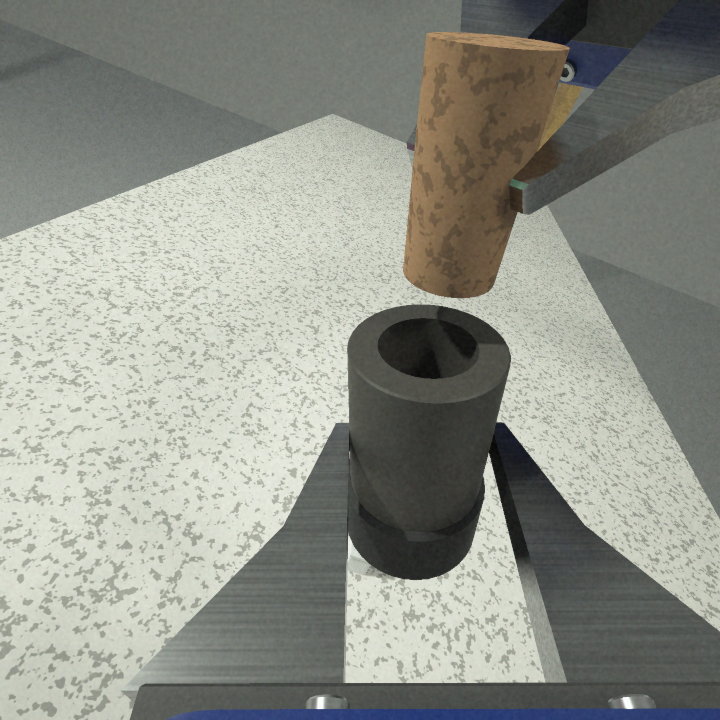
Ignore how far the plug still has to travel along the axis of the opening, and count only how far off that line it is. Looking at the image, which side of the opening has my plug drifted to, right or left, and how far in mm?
Right, 2.3 mm
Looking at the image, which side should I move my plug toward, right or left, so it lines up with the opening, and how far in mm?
Left, 2.3 mm
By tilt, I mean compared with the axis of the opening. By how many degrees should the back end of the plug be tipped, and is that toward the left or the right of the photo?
4°, toward the left.
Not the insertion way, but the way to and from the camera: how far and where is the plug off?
10.4 mm too far from the camera
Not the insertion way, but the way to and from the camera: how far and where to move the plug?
10.4 mm closer to the camera
